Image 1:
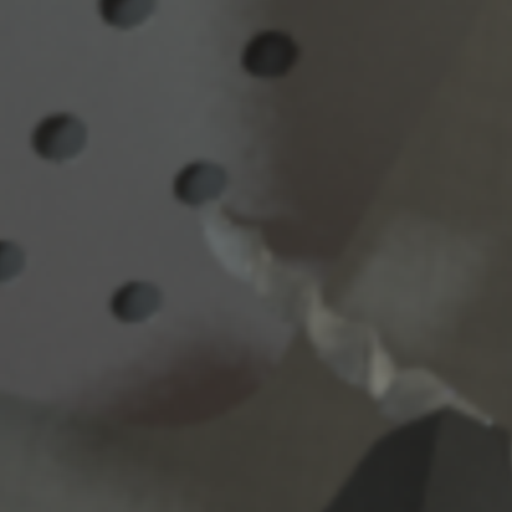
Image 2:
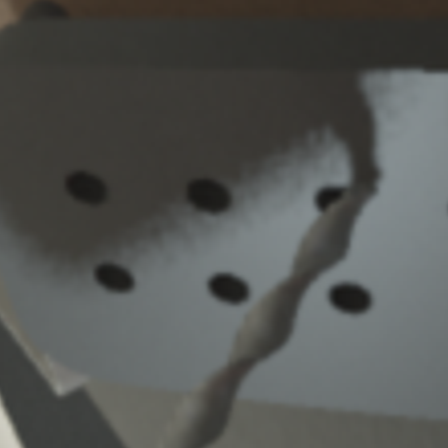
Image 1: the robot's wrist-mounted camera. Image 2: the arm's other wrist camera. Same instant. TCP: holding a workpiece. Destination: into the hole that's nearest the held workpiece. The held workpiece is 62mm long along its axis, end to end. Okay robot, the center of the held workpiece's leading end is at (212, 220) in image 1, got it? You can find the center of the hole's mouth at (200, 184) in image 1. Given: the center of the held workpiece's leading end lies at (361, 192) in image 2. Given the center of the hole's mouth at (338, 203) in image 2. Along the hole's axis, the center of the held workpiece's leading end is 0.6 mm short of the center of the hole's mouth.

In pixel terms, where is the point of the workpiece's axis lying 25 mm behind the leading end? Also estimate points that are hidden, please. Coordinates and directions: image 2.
(208, 409)
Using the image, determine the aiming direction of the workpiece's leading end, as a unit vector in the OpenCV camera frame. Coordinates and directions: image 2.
[0.63, -0.58, 0.52]
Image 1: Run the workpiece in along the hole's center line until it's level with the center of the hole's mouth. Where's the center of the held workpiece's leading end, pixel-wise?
(211, 216)
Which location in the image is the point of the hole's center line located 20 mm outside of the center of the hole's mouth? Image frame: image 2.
(284, 383)
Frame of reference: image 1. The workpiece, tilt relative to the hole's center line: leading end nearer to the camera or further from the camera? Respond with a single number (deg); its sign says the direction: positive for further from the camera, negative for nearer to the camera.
11.1
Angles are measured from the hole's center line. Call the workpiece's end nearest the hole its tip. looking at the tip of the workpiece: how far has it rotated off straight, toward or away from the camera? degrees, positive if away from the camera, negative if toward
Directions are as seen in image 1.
+11.1°
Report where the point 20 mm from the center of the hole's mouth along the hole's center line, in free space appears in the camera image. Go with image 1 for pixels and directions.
(268, 340)
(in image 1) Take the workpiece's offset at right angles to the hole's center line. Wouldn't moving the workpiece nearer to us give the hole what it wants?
Yes
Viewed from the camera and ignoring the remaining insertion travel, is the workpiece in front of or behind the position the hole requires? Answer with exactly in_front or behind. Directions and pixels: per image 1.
behind
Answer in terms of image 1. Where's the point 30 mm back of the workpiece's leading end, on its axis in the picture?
(378, 370)
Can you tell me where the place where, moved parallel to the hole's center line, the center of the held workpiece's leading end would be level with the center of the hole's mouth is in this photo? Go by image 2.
(363, 187)
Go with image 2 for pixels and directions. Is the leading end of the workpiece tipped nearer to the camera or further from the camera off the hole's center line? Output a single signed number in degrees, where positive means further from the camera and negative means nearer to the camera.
-4.6
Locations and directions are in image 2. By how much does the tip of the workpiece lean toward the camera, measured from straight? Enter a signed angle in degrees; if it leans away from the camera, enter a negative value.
4.6°
